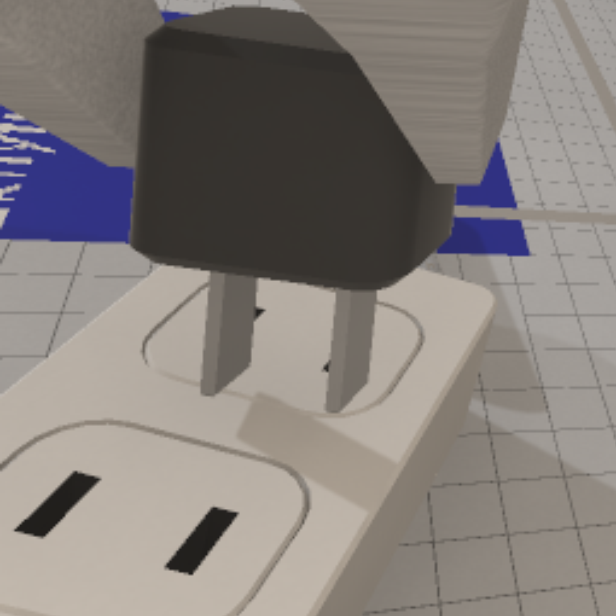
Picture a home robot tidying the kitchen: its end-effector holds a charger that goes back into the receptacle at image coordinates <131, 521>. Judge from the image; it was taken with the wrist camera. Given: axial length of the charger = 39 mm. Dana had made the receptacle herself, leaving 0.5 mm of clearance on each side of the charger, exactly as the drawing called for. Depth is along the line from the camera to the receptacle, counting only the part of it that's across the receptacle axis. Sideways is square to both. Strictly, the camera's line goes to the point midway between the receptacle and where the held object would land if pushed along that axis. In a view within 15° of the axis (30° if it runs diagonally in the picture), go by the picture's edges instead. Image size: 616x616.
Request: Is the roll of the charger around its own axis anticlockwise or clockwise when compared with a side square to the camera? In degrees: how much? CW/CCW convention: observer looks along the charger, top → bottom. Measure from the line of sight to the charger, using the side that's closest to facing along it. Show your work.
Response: Across its bottom, its midline runs from x=218, y=382 to x=353, y=400
Square to the camera, that would run from x=206, y=398 to x=360, y=384
So it's rolled about 26° clockwise
=> Clockwise, 26°
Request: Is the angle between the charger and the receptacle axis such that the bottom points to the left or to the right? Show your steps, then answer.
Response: Bottom at x=286, y=391
30 mm back along its center line: x=311, y=114
If it were straight, that would be at x=344, y=139
The difference has a component of 35.3 px to the left
At about 11.09 px/mm, that's 35.3 / 11.09 = 3.2 mm
Its top leans asin(3.2 / 30) = 6° that way, so its bottom points to the right
=> Right
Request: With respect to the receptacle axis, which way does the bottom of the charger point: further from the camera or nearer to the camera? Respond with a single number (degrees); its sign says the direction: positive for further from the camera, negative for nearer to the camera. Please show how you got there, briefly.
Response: If it were straight, the charger would be seen about 50° from end-on
It's seen about 61° from end-on
Its top leans 61 - 50 = 11° further from the camera, so its bottom points nearer to the camera
=> -11
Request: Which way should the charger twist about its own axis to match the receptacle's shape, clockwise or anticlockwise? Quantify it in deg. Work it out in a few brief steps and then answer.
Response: Across its bottom, its midline runs from x=218, y=382 to x=353, y=400
Matched to the receptacle, that would run from x=216, y=383 to x=355, y=398
So it's rolled about 2° clockwise
=> Anticlockwise, 2°
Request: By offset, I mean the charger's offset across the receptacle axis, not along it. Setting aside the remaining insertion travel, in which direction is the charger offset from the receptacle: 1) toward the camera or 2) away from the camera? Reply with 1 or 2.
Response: 2
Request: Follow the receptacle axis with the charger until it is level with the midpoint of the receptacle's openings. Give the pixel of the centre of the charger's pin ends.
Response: x=280, y=414
